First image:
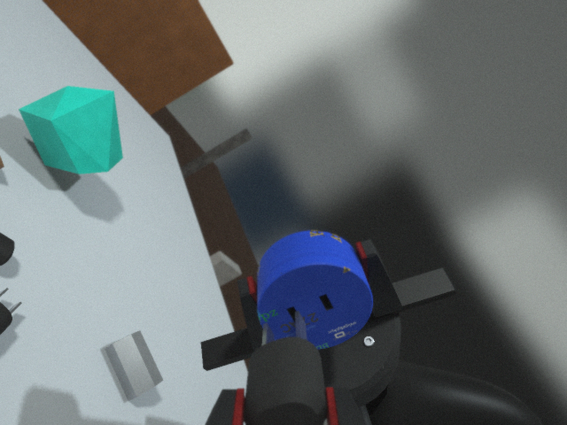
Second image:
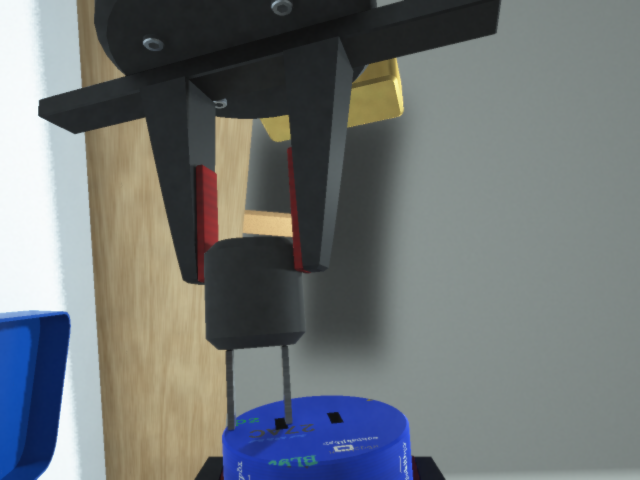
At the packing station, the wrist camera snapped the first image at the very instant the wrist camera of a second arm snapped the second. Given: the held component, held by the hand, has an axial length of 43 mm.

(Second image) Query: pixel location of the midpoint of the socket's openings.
(308, 420)

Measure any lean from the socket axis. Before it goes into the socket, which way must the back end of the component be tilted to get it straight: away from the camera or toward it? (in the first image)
The back end must be tilted 8° away from the camera.

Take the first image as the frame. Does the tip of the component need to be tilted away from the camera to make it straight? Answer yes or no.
no

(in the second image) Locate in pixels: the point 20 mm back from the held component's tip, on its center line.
(256, 335)

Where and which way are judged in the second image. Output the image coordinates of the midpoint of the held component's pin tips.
(260, 425)

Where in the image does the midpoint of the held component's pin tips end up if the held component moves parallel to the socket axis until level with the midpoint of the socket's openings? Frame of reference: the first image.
(284, 322)

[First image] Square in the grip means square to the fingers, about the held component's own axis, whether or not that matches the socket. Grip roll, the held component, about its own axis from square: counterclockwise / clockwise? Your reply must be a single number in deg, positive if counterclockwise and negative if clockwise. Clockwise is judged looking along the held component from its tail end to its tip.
24

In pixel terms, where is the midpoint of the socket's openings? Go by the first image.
(310, 308)

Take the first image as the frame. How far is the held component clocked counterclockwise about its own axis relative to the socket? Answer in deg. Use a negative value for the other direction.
0

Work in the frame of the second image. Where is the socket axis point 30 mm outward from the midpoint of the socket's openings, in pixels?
(301, 292)

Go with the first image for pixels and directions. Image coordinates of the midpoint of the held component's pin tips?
(284, 323)

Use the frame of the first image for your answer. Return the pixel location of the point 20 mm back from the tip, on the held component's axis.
(284, 362)

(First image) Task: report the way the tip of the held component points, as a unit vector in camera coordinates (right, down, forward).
[0.00, -0.37, 0.93]

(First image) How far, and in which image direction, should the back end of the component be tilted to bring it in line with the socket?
2° to the right

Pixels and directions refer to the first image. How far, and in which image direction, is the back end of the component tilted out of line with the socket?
2° to the left

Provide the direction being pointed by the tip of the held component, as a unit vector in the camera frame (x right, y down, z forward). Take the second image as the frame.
[0.07, 0.98, -0.20]

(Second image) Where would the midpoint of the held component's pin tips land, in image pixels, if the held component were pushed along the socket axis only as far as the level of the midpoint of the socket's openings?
(260, 428)

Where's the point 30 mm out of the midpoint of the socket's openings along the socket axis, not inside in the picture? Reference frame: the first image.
(322, 379)

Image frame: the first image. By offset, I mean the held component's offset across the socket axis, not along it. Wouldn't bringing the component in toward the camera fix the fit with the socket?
Yes

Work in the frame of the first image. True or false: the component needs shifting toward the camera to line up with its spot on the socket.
True

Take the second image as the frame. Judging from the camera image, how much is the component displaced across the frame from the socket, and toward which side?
11.0 mm toward the left

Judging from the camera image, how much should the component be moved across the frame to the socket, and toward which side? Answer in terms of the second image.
11.0 mm toward the right
